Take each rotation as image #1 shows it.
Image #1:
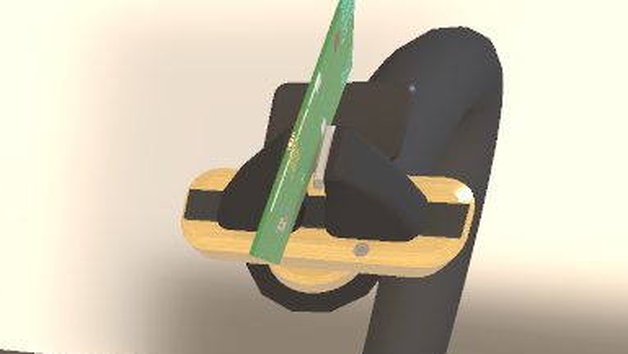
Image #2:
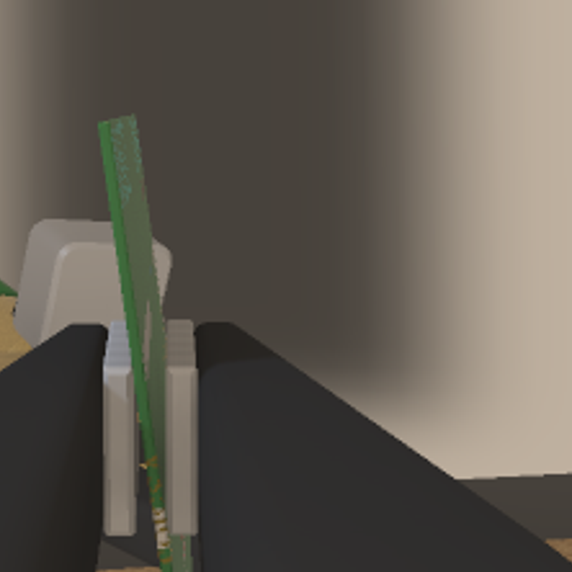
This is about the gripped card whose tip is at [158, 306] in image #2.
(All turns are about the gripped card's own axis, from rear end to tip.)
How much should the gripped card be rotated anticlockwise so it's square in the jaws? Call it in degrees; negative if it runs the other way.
7
